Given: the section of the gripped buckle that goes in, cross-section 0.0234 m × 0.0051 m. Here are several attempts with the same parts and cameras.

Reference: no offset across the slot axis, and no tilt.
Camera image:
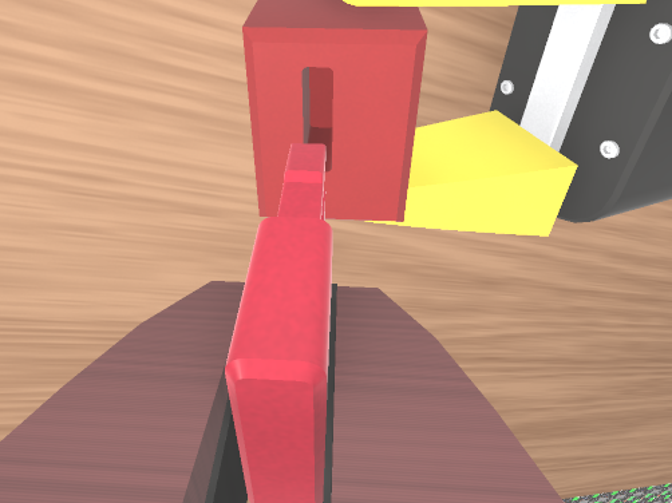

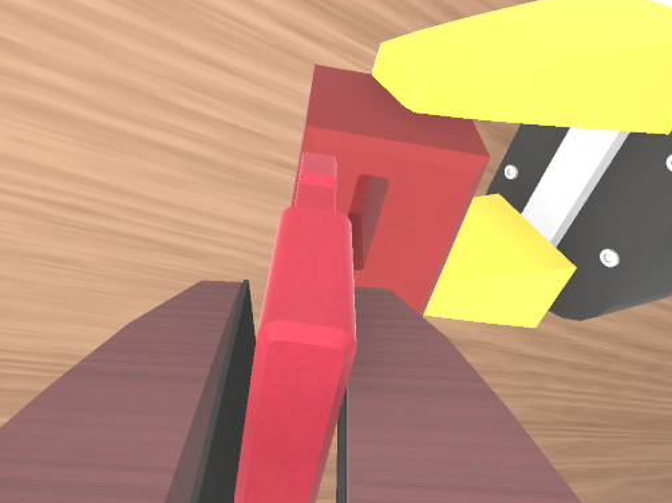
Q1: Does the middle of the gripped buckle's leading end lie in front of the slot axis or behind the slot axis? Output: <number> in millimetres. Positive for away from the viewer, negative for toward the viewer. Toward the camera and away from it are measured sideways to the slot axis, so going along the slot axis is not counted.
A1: -13.0

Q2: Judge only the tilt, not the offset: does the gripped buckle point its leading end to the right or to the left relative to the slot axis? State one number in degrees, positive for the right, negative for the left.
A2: -1

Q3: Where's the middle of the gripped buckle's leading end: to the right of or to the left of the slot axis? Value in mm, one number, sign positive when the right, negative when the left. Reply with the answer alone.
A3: -9.0

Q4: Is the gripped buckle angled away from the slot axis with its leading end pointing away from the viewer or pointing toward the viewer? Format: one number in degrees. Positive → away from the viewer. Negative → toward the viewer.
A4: 6

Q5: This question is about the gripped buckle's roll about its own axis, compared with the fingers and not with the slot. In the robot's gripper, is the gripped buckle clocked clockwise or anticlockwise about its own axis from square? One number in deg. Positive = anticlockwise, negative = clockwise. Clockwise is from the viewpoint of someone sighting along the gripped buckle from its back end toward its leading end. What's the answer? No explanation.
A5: -9

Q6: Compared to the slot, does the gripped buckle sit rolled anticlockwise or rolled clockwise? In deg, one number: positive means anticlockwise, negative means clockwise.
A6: 1

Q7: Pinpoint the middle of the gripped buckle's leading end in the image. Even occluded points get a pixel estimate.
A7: (309, 211)

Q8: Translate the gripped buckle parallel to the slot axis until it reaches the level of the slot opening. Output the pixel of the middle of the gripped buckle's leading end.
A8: (313, 169)

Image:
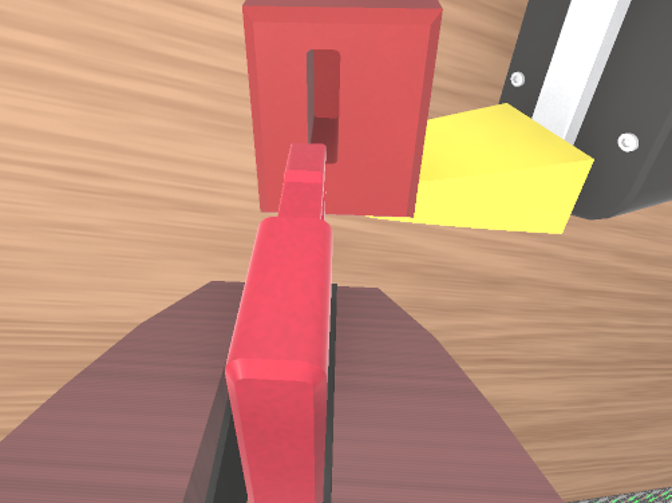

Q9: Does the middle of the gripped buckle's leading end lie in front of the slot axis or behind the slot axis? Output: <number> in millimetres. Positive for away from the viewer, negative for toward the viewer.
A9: 5.3

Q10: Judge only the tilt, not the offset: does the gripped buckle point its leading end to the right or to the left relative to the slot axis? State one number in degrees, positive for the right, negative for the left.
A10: 0

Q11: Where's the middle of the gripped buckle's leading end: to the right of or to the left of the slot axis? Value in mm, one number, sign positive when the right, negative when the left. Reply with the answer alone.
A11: -0.8

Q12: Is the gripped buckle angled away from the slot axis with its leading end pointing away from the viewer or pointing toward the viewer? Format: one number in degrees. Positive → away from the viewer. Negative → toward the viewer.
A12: 0

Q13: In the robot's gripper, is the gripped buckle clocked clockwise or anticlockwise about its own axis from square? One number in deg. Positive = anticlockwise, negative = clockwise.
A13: 0

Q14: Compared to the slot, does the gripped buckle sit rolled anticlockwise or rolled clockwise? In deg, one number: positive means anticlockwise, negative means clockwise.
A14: 0

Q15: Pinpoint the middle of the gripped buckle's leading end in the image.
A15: (309, 199)

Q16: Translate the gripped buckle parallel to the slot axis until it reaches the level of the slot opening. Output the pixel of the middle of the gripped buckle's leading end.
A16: (316, 134)

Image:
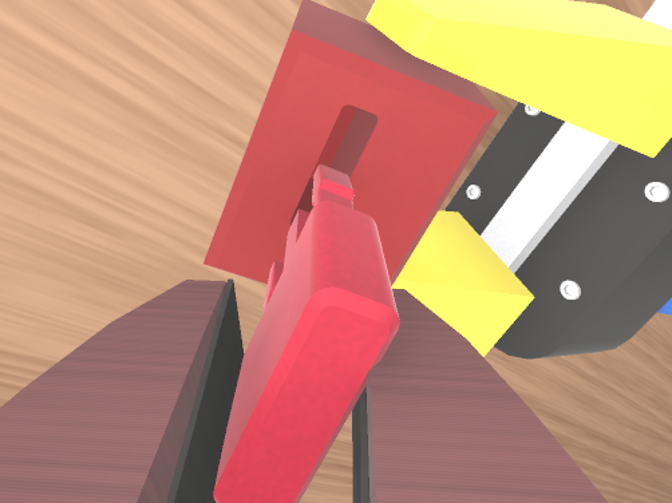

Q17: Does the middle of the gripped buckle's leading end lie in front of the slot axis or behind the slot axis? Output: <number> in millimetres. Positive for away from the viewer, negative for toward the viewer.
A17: 8.4

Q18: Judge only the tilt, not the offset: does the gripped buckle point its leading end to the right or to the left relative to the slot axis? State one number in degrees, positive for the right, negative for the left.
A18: -1

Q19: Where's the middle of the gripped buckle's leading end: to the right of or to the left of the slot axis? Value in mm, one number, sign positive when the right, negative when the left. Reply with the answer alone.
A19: -3.4

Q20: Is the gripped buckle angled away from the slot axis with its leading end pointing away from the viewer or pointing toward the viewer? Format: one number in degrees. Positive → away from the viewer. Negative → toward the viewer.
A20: 7

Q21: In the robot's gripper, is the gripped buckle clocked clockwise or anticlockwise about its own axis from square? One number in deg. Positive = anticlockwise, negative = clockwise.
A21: -23

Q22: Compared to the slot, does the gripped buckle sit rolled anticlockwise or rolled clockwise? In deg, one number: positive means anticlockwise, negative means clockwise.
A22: -1

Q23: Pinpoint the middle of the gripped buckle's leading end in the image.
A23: (308, 224)

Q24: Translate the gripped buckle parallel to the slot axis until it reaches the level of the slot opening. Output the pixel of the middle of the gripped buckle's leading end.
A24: (308, 217)

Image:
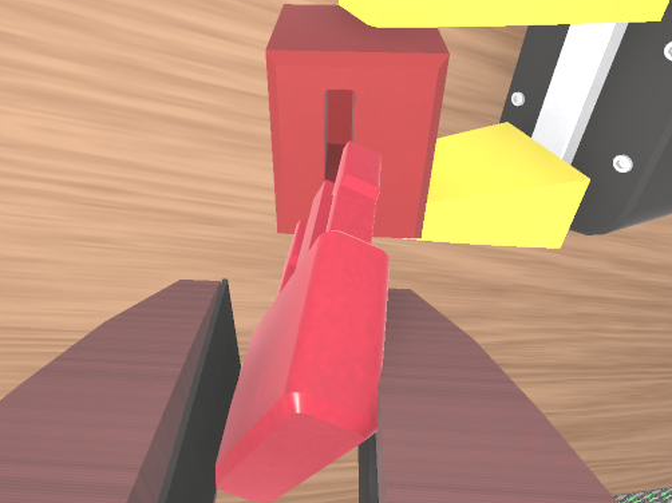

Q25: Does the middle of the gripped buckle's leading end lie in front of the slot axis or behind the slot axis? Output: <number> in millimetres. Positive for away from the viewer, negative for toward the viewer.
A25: -5.7

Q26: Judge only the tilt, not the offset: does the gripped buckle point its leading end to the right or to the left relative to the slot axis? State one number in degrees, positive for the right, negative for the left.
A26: 7

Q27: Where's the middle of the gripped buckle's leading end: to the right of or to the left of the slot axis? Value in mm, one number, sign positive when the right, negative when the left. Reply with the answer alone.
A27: -0.2

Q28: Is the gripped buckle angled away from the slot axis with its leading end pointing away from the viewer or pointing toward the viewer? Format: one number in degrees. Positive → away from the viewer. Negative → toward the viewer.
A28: -5

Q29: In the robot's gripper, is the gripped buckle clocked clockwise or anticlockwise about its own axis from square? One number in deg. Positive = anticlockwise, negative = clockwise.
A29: -23

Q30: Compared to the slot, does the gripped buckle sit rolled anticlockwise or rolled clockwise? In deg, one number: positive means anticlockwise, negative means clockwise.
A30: -23

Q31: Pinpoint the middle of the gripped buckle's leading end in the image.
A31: (335, 193)

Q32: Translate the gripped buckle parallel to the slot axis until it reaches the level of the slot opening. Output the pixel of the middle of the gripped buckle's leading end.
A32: (338, 118)

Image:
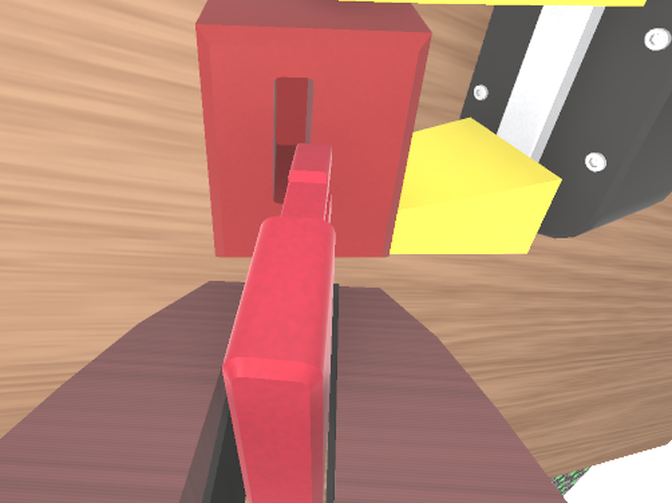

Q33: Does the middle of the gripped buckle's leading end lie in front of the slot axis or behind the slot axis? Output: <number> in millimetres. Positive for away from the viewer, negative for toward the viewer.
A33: 6.5

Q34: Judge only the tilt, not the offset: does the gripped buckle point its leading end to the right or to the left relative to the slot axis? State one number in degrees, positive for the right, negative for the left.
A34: 8

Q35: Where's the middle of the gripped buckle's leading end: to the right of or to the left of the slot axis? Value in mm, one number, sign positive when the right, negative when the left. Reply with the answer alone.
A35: 3.3

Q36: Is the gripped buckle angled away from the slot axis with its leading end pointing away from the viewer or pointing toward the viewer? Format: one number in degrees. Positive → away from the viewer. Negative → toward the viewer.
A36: 1

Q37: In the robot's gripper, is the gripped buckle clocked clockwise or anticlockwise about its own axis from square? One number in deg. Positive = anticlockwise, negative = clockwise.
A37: 0

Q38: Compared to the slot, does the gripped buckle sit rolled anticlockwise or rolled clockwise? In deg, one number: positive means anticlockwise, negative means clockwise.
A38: 3

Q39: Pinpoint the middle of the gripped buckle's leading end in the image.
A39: (314, 200)

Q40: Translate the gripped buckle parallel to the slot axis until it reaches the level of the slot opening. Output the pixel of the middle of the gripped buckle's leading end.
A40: (313, 177)

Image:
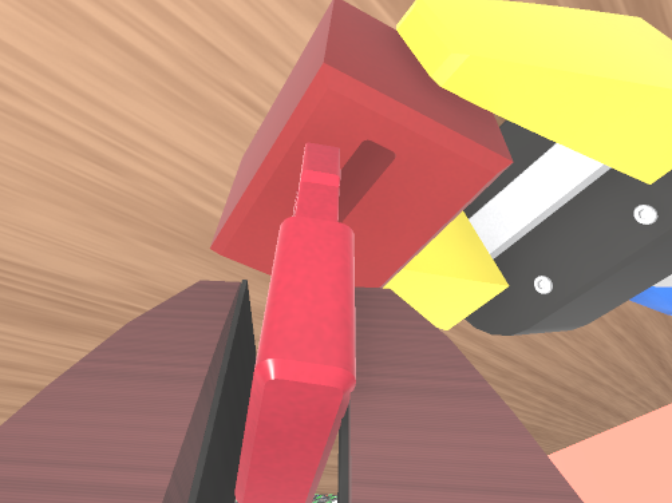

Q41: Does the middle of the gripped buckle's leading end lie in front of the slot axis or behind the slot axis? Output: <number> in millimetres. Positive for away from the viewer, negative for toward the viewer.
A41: -1.8

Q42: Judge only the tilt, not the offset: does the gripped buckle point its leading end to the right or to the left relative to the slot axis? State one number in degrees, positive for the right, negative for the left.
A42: -2

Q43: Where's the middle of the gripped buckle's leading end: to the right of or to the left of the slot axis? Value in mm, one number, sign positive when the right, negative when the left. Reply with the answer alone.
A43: -4.8

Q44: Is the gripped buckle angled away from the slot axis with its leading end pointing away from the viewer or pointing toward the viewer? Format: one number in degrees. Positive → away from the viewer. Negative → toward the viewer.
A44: 3

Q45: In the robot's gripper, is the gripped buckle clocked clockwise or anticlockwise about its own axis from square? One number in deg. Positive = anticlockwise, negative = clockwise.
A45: -9

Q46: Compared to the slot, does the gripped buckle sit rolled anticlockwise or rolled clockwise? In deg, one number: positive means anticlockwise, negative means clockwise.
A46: 19

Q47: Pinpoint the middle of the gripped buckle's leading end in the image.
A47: (312, 199)

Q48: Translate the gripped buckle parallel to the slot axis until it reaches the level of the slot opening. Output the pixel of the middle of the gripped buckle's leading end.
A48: (314, 184)
